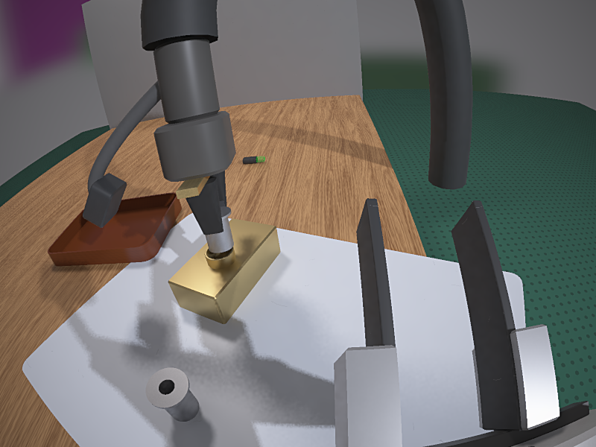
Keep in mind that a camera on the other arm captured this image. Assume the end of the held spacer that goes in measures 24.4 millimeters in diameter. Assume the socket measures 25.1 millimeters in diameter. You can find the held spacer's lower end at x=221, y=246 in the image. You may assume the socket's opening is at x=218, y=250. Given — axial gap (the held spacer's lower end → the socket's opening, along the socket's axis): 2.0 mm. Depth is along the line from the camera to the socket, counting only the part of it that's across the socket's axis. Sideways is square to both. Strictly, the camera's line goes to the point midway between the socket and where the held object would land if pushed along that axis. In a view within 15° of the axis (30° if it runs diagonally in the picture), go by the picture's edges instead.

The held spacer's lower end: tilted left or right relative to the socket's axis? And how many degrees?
Left, 2°
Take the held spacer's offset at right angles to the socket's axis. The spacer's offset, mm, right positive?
3.5 mm
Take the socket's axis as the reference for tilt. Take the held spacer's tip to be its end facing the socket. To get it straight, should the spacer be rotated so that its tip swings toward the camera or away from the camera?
Away from the camera
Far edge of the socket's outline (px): x=216, y=243
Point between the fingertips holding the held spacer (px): x=216, y=225
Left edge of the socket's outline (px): x=206, y=254
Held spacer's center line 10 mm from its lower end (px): x=219, y=237
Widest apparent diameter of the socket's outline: 26 px
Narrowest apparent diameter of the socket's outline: 15 px
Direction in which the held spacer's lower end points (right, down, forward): [0.12, 0.90, 0.41]
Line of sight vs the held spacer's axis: 64°
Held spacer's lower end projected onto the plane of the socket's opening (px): x=222, y=248
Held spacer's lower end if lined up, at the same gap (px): x=218, y=248
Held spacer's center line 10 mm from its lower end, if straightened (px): x=218, y=237
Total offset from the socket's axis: 4.2 mm
